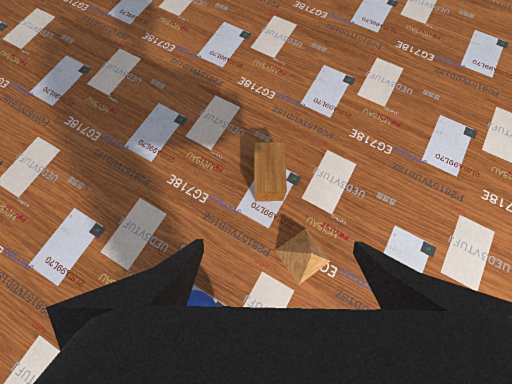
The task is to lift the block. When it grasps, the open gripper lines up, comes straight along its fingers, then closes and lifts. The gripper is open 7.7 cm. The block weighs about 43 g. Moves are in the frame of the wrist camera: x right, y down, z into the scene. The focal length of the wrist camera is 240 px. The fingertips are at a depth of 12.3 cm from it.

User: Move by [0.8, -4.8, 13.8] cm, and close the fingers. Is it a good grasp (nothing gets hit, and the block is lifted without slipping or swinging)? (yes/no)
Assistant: yes

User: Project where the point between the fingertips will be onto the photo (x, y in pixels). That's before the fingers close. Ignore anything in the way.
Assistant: [274, 173]

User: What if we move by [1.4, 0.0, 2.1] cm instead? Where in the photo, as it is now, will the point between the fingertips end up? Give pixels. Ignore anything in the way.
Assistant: [298, 237]

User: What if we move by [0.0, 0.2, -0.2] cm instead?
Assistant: [278, 250]

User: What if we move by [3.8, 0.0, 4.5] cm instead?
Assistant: [326, 231]

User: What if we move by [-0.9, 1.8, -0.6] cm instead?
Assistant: [260, 285]

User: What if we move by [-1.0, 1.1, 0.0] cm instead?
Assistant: [258, 266]

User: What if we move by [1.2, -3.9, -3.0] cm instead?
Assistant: [315, 163]

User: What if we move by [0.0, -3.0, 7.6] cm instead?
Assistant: [269, 189]
